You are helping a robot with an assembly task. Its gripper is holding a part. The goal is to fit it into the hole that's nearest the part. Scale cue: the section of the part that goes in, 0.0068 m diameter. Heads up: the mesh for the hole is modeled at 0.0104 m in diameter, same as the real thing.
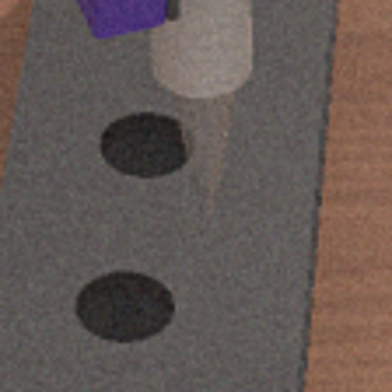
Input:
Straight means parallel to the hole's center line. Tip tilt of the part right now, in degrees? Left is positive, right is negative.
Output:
-2°

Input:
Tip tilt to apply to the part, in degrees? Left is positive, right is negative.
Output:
+2°

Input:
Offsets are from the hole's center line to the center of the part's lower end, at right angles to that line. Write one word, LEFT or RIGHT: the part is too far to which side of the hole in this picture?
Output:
RIGHT

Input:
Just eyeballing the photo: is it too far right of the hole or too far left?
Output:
It's too far right.
